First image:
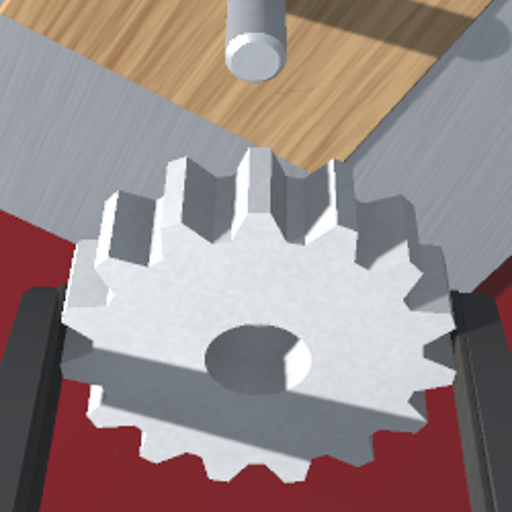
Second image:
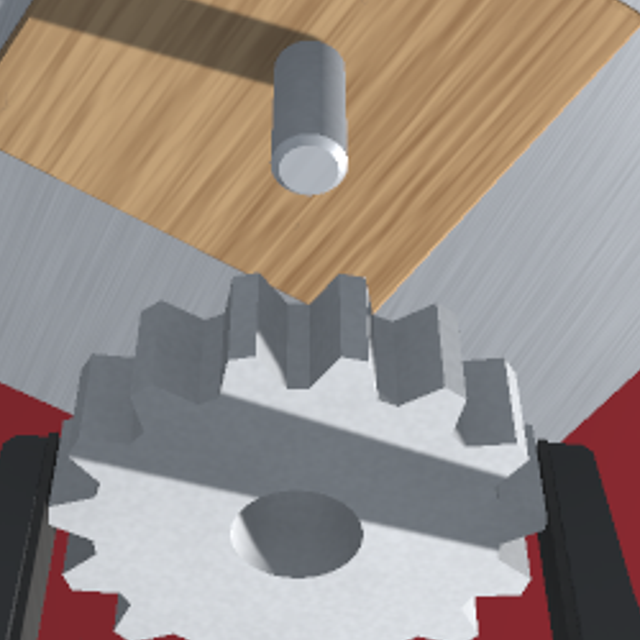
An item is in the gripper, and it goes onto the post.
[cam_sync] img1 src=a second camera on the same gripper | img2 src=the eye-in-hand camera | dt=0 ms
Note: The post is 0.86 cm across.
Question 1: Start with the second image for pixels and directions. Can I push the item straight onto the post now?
Yes. It's lined up and straight, so push it straight on.
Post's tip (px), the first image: [255, 61]
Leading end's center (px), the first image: [258, 292]
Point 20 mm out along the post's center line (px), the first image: [253, 155]
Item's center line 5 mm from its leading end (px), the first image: [258, 326]
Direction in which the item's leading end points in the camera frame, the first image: [0.02, -0.58, 0.82]
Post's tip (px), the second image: [309, 170]
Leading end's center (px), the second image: [297, 448]
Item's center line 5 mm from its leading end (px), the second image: [297, 492]
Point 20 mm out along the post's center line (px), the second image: [308, 289]
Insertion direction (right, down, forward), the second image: [0.01, -0.58, 0.81]
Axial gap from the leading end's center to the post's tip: 42.1 mm
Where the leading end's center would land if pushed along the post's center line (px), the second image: [301, 163]
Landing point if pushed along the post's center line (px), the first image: [261, 66]

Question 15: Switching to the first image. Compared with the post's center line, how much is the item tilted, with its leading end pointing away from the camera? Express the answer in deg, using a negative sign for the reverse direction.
0

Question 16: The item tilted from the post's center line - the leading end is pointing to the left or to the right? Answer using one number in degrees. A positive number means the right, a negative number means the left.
0

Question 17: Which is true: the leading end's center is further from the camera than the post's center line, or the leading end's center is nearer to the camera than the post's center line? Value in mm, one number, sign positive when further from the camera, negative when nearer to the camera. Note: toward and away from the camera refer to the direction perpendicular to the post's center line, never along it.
0.9

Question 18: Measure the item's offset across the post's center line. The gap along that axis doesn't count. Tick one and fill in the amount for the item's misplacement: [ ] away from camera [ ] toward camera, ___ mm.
Away from camera, 0.9 mm
